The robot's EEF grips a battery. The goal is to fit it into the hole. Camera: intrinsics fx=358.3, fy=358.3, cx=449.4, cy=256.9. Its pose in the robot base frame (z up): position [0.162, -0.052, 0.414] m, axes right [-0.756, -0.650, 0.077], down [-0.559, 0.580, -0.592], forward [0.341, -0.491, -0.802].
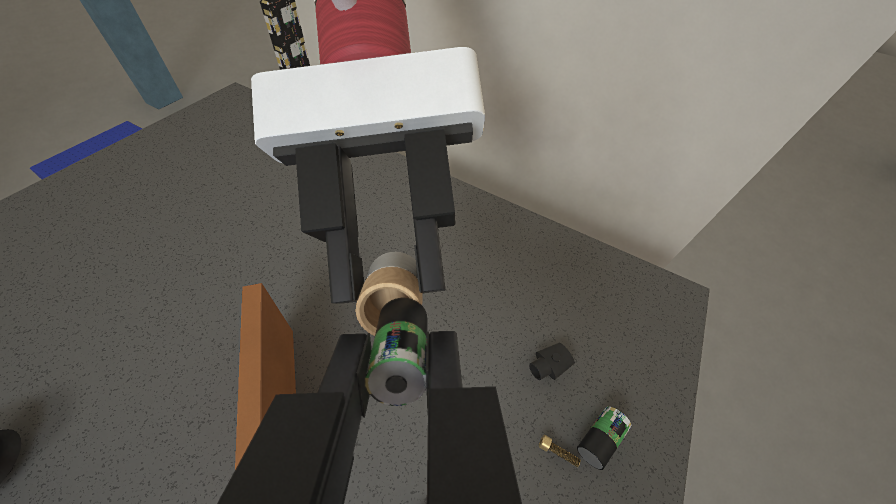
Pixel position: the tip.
(403, 317)
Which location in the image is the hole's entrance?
(388, 312)
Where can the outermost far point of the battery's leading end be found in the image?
(400, 337)
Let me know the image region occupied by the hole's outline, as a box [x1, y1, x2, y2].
[363, 290, 414, 333]
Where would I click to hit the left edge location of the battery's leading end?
(379, 314)
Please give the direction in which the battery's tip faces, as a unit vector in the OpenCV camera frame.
[-0.06, -0.39, 0.92]
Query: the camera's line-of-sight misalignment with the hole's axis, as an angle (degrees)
32
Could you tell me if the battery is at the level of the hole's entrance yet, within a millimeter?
Yes
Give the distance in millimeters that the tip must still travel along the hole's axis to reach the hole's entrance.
0 mm
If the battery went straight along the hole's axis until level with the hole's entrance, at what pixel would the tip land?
(403, 317)
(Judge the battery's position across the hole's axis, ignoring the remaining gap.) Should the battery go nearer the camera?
Yes
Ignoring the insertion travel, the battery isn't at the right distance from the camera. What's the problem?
It's too far from the camera.
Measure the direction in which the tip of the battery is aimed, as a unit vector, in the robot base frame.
[0.58, -0.64, -0.51]
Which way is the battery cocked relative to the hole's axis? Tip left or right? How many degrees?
1° left
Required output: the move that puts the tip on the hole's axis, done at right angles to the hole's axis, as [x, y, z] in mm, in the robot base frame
[7.1, 4.1, 2.6]
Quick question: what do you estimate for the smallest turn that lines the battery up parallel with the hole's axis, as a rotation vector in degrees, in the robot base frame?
[0, 0, -1]
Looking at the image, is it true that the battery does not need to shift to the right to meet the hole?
Yes
